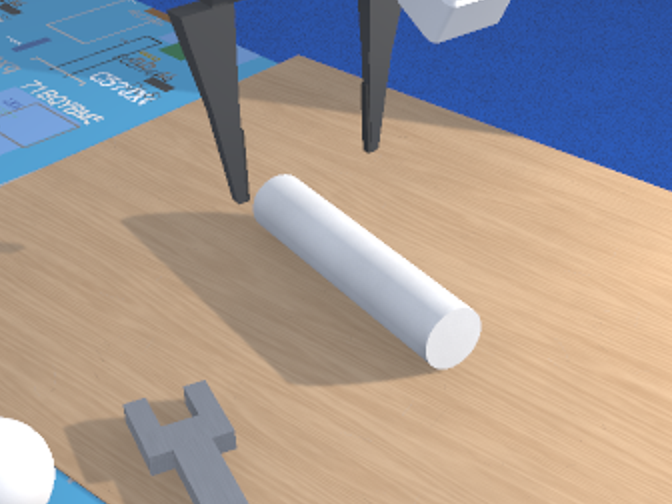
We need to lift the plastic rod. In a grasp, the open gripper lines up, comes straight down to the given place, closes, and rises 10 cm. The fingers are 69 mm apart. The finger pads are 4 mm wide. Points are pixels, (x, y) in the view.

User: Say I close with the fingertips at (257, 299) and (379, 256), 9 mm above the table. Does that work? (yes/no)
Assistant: yes
